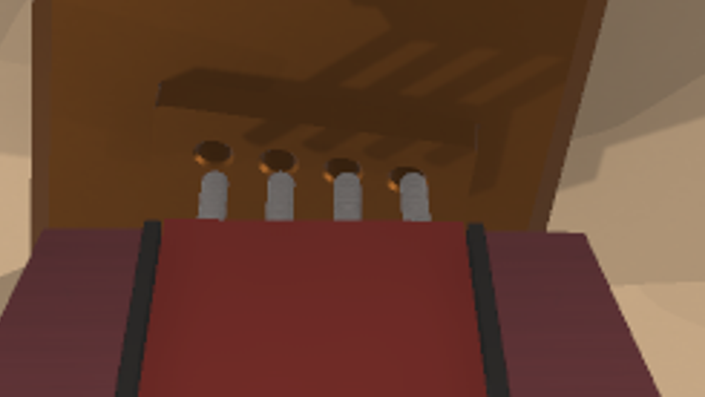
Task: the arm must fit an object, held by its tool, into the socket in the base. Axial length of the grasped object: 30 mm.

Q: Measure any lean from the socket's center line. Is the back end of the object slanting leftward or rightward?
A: It slants rightward.
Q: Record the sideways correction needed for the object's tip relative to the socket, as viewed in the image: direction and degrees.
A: Right, 3°
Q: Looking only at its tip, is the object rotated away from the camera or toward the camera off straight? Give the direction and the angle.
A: Away from the camera, 21°
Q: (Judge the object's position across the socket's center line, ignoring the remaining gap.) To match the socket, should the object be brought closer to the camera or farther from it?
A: Farther
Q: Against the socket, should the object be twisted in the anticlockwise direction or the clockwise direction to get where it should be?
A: clockwise
